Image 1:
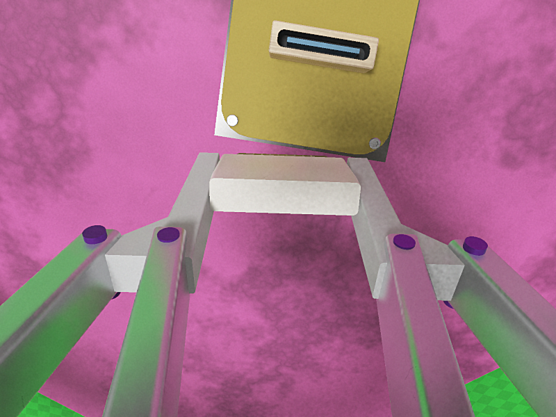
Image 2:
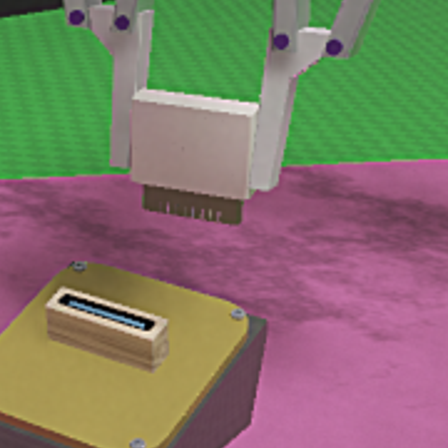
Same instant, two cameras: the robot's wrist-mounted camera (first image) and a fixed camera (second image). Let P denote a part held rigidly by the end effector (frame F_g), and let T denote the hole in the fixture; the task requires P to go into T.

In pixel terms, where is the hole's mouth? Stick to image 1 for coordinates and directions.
(323, 44)
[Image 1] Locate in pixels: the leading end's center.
(282, 161)
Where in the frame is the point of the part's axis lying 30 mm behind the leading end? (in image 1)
(284, 187)
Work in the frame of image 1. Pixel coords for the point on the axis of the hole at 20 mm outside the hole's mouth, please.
(330, 32)
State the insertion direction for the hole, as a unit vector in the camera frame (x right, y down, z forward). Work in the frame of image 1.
[0.00, -0.21, 0.98]
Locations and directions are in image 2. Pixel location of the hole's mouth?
(106, 312)
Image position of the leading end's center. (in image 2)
(191, 214)
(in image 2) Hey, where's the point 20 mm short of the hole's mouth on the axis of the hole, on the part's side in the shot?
(103, 259)
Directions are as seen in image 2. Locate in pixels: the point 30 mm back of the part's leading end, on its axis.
(194, 126)
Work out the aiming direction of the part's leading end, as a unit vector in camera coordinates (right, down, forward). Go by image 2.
[0.07, 0.83, 0.55]
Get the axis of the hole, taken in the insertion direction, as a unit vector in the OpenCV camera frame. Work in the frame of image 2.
[0.11, 0.75, 0.65]
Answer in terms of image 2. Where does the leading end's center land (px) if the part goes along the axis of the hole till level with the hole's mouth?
(191, 245)
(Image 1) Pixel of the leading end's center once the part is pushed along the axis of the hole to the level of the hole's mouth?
(281, 158)
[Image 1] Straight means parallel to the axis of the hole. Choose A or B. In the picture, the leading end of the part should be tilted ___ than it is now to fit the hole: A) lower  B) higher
A
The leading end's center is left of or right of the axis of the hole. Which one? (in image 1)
Left
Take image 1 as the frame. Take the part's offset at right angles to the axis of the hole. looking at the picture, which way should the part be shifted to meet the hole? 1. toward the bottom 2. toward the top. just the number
2
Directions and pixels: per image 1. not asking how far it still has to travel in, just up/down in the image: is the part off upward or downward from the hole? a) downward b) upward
a
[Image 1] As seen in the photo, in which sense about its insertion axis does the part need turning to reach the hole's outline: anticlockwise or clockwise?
clockwise
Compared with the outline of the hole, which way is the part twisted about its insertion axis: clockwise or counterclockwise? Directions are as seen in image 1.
It's twisted counterclockwise.
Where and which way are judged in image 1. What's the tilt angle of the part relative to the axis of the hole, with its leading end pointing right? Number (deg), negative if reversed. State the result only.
-1
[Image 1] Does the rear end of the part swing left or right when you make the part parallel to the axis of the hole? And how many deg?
Left, 1°
